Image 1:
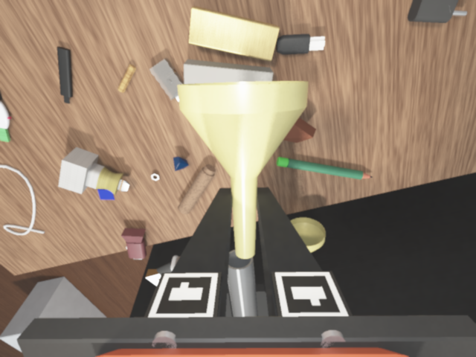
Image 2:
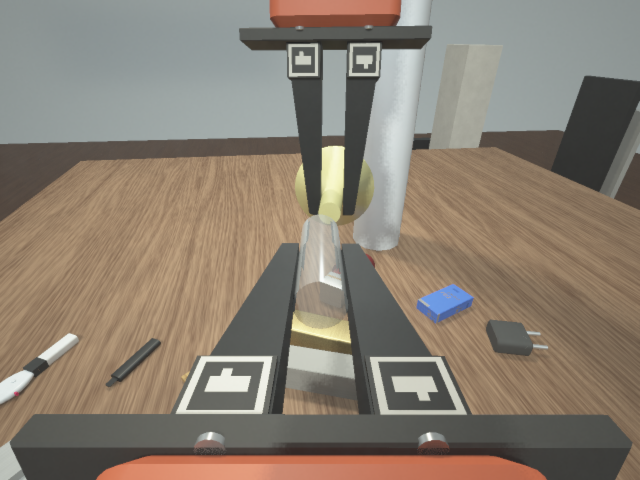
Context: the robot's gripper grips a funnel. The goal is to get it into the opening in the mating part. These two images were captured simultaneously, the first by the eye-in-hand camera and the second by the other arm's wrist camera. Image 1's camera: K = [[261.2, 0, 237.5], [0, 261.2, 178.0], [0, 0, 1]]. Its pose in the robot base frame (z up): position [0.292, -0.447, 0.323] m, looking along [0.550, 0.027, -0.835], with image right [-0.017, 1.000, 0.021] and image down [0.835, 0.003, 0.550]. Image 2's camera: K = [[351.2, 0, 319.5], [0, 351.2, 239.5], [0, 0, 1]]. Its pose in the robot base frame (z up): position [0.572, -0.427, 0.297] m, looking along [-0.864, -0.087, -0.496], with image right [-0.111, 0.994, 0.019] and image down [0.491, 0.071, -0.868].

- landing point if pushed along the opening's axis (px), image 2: (330, 219)
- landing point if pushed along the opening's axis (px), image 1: (246, 265)
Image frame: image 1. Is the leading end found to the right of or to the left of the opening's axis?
right
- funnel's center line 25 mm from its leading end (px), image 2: (331, 203)
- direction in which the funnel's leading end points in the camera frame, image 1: [0.02, 0.93, 0.36]
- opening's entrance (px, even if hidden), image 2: (320, 231)
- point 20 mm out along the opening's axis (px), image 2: (320, 218)
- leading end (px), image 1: (245, 252)
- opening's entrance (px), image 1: (238, 258)
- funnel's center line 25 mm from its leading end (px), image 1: (244, 214)
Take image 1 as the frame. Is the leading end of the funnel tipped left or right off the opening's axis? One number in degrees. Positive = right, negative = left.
-4.4
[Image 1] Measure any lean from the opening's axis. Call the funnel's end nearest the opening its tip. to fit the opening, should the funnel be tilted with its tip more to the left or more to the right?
right
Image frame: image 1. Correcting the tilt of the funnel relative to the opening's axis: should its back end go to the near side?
yes
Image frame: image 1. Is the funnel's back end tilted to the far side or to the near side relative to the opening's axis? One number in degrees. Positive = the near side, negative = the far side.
-4.9
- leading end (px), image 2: (329, 213)
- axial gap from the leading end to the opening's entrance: 0.0101 m
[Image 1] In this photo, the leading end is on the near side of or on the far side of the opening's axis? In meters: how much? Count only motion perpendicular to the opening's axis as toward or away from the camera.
near side, 0.0064 m
